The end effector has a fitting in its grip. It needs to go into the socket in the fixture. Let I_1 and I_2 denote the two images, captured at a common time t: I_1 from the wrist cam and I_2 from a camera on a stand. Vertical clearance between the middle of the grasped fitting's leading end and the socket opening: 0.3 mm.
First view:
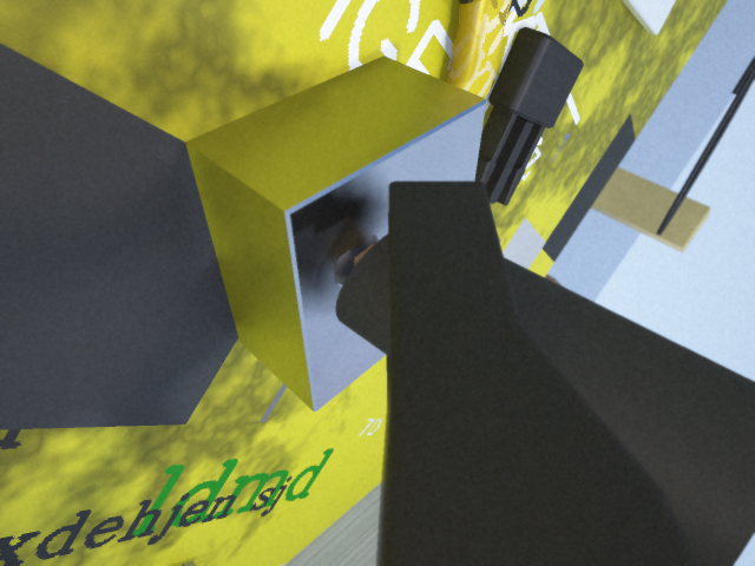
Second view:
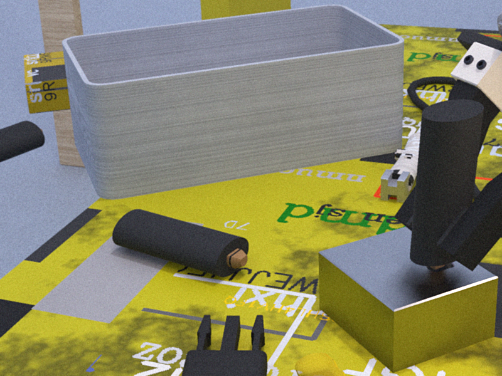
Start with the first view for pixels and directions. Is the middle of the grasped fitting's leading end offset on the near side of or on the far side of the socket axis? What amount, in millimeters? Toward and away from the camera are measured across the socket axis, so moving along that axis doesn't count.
1 mm to the far side

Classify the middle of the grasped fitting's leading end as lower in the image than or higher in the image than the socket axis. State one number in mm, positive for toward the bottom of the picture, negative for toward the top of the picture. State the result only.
-1

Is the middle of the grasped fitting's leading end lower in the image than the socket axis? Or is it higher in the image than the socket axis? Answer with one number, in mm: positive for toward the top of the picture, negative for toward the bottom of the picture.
+1

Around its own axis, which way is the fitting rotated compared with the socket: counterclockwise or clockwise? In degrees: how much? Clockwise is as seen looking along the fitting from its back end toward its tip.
5° counterclockwise

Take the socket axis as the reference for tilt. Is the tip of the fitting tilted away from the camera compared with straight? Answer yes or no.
yes

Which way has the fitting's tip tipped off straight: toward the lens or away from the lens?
Away from the lens, by 4°.
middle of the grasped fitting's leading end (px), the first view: (364, 257)
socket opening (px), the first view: (357, 260)
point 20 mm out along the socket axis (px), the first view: (442, 320)
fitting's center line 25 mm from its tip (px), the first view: (476, 323)
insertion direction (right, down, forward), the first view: [-0.71, -0.50, 0.50]
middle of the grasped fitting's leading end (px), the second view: (437, 266)
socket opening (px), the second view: (440, 265)
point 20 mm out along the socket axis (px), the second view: (441, 219)
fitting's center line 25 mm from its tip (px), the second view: (442, 210)
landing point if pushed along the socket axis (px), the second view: (437, 266)
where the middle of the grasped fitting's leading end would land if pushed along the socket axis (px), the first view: (363, 256)
